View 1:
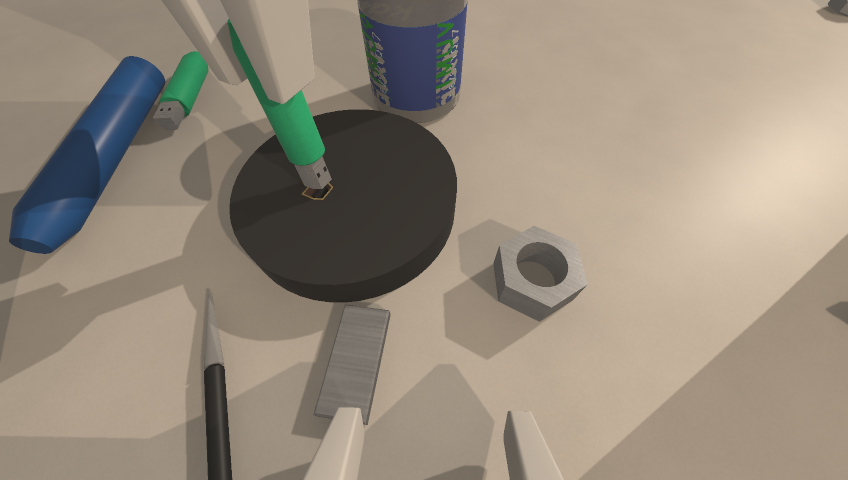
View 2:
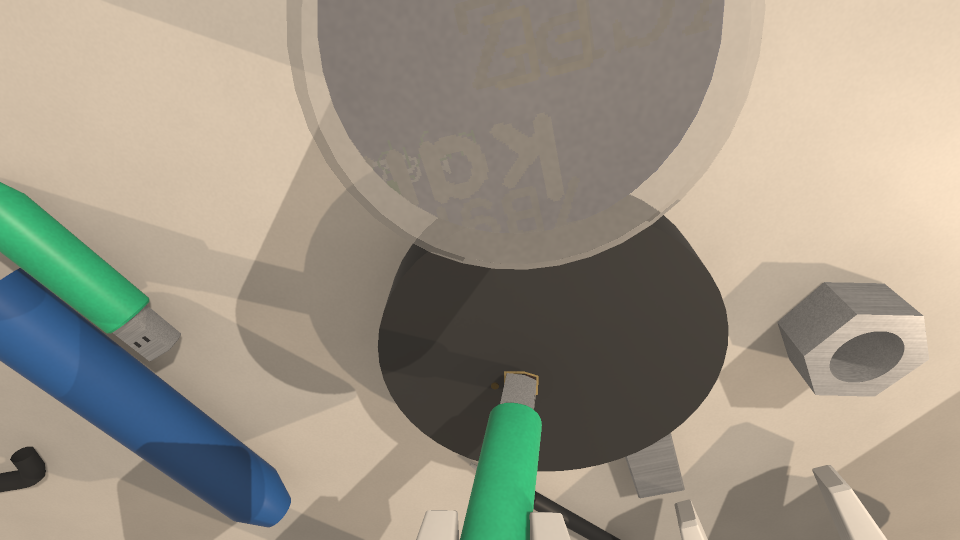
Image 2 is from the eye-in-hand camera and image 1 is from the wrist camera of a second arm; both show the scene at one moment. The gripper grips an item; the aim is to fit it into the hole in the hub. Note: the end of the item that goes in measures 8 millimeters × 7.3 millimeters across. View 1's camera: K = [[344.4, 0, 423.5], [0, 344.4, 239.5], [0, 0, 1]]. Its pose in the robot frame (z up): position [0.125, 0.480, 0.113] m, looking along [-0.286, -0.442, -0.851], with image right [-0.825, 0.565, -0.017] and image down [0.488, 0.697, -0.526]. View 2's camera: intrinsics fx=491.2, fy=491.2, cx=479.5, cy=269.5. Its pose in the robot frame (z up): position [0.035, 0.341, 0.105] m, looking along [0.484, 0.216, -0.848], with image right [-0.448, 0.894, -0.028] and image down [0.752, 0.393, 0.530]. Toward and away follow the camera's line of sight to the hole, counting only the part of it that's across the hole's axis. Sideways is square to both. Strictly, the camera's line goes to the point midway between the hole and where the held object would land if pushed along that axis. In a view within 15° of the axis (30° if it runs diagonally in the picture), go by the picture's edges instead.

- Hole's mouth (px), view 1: (318, 189)
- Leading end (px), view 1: (319, 182)
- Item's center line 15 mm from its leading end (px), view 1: (304, 147)
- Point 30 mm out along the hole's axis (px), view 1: (290, 123)
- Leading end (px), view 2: (521, 386)
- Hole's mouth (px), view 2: (521, 385)
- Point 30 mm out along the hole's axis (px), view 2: (527, 494)
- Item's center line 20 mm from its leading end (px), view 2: (510, 449)
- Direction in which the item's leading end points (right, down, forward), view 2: [0.19, -0.45, 0.87]
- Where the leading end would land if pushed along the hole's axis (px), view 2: (520, 380)
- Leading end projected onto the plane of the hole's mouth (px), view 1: (321, 186)

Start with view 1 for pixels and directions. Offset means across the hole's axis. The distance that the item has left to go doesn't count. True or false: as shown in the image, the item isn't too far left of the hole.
True

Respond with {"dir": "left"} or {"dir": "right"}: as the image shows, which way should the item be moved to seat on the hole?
{"dir": "left"}

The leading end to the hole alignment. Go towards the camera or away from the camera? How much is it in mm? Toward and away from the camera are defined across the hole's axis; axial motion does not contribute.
1.1 mm towards

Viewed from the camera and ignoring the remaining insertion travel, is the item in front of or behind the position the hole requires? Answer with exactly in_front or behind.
behind

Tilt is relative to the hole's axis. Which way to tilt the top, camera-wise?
Toward the camera.

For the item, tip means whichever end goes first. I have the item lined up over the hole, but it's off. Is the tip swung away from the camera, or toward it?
Toward the camera.

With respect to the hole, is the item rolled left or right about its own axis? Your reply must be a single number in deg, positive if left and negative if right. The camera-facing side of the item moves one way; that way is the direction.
1.0
